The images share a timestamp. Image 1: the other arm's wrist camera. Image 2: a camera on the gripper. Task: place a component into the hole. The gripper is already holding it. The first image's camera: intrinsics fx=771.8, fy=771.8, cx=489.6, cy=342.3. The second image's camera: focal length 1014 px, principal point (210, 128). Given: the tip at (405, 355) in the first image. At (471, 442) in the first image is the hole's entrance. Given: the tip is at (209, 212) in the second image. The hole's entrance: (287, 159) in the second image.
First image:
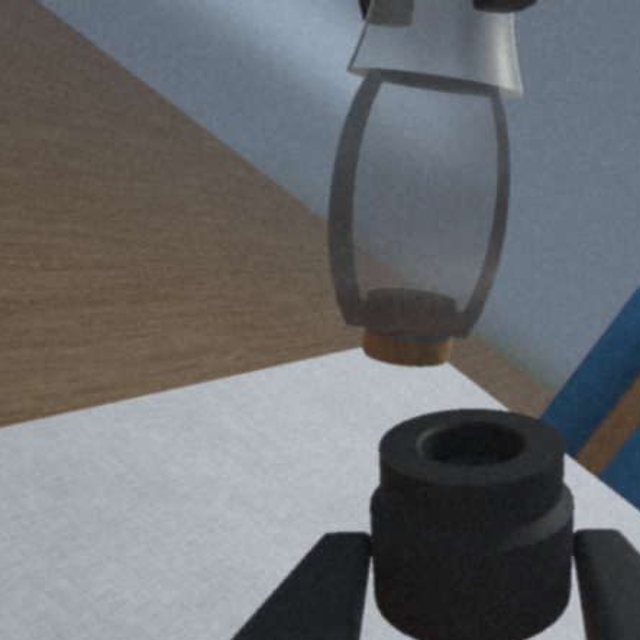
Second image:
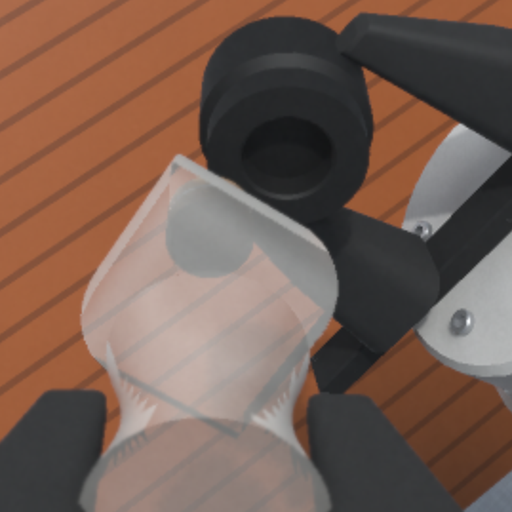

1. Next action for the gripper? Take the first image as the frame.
Swing the component's rear end 8° left and 3° closer to the camera, pivoting on its tip. Move the component 8.8 mm right and 8.2 mm closer to the camera. Then guide it straight in.
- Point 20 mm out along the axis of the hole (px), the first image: (471, 297)
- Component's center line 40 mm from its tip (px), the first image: (438, 56)
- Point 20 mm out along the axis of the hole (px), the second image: (292, 236)
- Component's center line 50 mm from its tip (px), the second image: (206, 437)
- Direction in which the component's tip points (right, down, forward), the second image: [0.01, -0.38, 0.93]
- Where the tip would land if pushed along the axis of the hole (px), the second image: (211, 175)
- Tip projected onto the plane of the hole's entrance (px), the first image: (407, 420)
